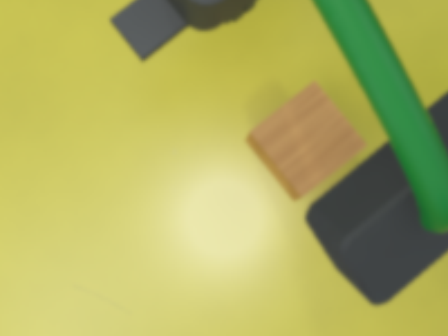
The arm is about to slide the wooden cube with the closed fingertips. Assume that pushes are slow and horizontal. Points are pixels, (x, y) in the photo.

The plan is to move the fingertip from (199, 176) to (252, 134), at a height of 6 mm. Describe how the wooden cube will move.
It slides, and turns clockwise by about 20° (seen from above).
